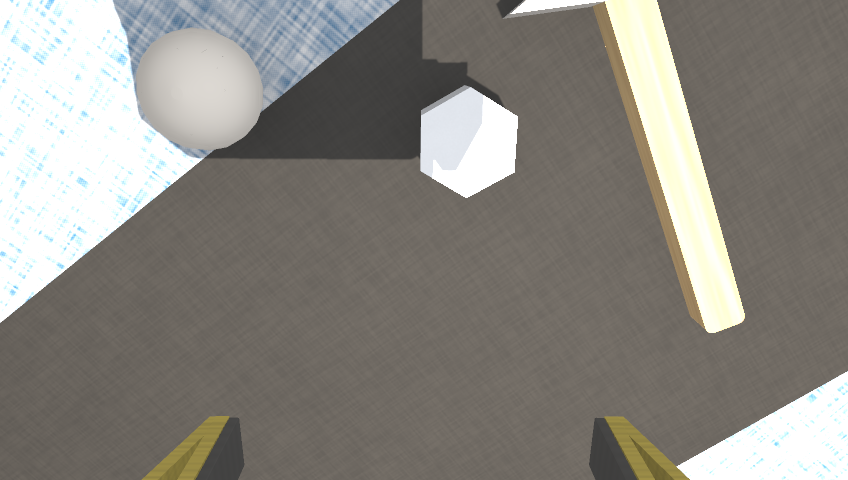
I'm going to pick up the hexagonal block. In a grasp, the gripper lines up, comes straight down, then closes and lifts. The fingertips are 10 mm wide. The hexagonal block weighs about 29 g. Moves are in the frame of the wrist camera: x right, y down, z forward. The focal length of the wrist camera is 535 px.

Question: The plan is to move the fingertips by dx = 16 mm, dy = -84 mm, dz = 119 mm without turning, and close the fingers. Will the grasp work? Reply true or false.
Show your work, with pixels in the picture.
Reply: Open fingertips: (384, 117) and (538, 118)
Their height above the table: 18 mm
Way in: clear.
The fingers overlap it by 10 mm from their tips.
Width at the pads: 36 mm
Once gripped, the pads press on it head-on.
Weight: about 29 g
Center of mass: (465, 139), 9 mm horizontally from the middle of where it's gripped
The pads can hold that.
Answer: true

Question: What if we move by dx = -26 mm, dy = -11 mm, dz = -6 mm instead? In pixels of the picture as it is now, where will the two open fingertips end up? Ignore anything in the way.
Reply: (70, 389) and (445, 390)

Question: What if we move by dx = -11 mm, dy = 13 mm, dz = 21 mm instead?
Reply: (226, 465) and (511, 465)

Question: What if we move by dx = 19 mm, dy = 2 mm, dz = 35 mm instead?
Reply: (370, 396) and (624, 396)

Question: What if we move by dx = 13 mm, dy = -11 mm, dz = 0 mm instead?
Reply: (315, 380) and (662, 380)

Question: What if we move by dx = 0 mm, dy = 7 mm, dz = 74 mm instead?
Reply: (322, 374) and (517, 374)
